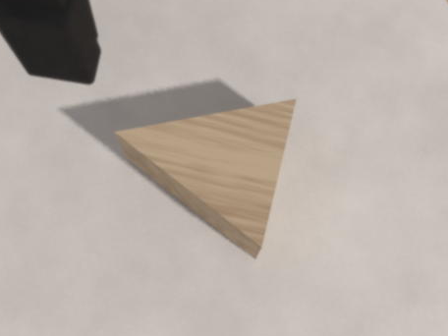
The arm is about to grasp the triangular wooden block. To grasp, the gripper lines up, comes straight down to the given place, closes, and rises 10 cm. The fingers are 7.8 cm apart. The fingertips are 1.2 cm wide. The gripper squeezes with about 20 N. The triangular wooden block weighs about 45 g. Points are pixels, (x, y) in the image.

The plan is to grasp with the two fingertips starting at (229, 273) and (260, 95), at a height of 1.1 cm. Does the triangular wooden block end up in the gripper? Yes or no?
Yes
